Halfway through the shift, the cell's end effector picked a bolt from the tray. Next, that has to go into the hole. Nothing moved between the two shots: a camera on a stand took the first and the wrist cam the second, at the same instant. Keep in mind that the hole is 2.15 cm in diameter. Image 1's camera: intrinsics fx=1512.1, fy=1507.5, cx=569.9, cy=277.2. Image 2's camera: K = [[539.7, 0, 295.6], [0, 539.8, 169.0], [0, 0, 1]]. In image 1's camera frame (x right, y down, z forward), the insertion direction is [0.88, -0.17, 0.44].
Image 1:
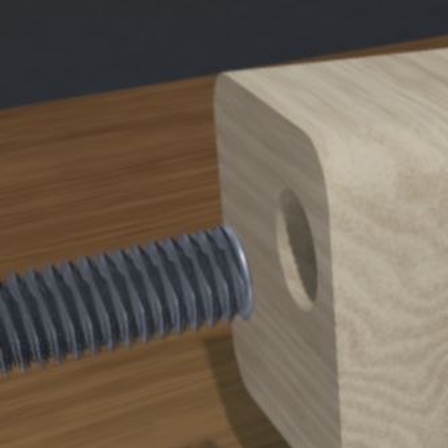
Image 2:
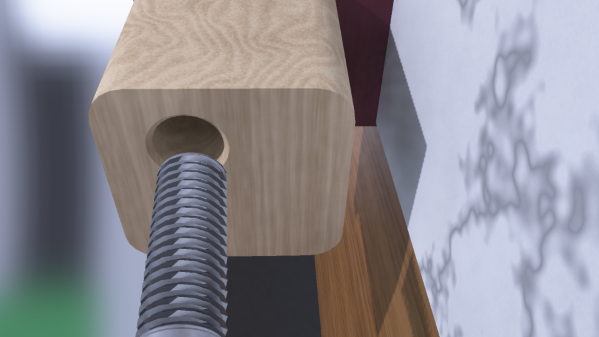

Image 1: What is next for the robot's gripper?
Tilt the bolt's tail end 3° toward the top of the picture, pivoting on its leading end. Shift the bolt 2.1 mm toward the top of the picture and 1.8 mm nearer to the camera. Then guide it straight in.
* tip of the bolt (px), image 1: (238, 270)
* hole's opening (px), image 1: (296, 250)
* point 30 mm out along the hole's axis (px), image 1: (143, 275)
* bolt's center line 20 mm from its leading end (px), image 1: (136, 294)
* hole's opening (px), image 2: (187, 147)
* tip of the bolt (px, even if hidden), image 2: (192, 176)
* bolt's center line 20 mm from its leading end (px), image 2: (189, 230)
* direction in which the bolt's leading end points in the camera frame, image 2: [-0.09, -0.69, 0.72]
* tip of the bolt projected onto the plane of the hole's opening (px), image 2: (197, 149)
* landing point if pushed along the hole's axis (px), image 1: (295, 261)
